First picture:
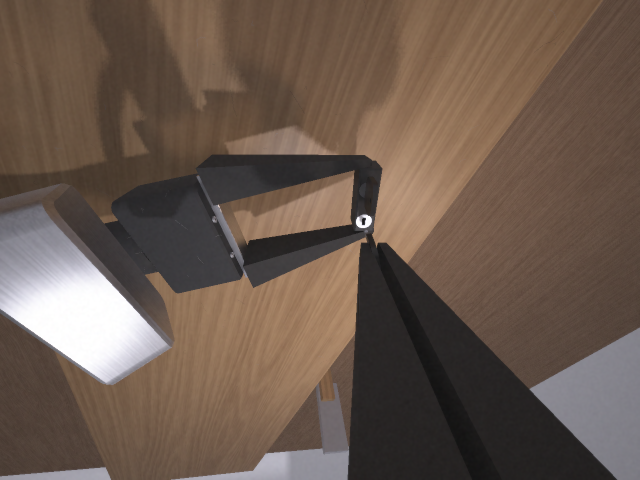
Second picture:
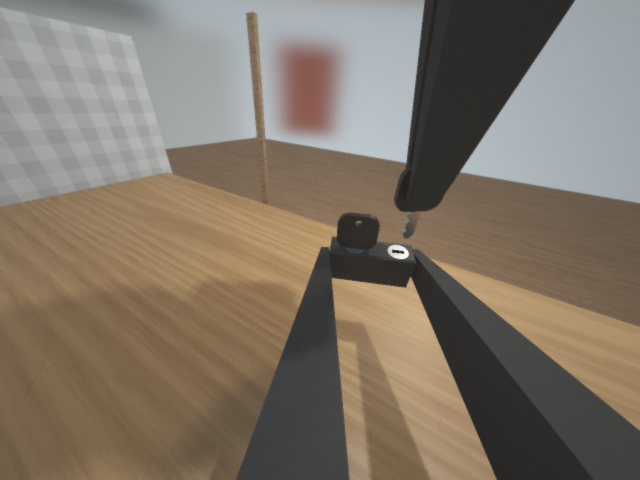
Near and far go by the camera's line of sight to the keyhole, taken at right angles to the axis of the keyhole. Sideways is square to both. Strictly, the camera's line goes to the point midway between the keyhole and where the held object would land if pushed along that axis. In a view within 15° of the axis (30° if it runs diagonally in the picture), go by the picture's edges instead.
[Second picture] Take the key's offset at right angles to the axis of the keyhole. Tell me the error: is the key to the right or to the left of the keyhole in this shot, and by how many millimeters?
To the right, 1.5 millimeters
